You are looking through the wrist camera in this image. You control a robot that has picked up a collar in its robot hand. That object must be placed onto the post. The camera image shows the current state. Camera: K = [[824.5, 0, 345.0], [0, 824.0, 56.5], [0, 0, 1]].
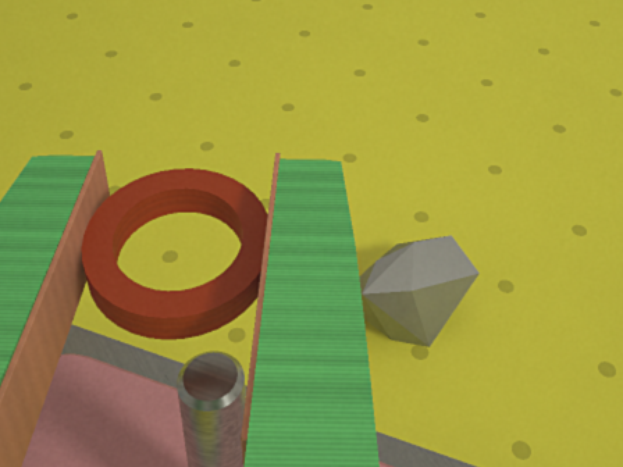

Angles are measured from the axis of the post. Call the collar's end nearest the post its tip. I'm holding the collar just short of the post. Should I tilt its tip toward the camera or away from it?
Toward the camera.

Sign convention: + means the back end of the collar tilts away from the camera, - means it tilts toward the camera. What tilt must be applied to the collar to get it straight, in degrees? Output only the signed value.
+4

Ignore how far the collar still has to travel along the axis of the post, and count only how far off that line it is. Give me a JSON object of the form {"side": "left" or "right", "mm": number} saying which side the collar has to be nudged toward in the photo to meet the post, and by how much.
{"side": "right", "mm": 1.9}

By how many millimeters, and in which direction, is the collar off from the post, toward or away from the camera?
4.4 mm away from the camera

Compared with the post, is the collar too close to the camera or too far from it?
Too far

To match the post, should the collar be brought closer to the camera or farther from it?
Closer
